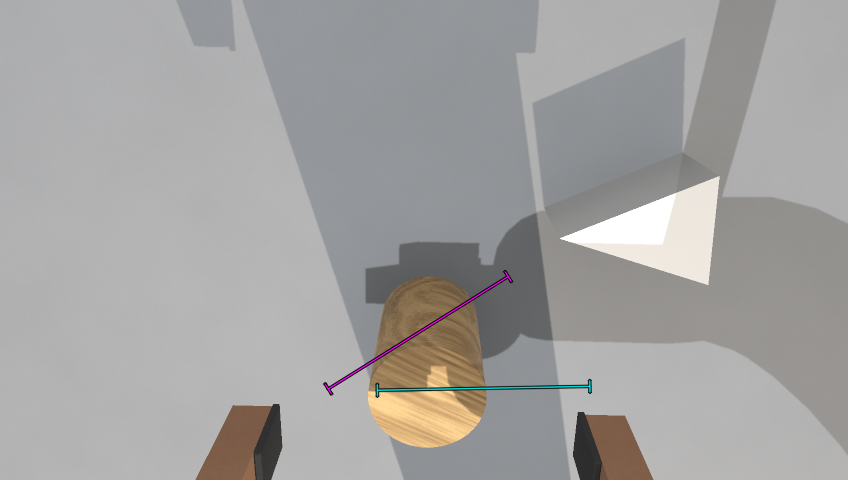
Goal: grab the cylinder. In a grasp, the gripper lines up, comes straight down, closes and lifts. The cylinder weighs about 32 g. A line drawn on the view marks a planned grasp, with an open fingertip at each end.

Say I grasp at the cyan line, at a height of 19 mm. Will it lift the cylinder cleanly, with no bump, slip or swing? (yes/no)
no
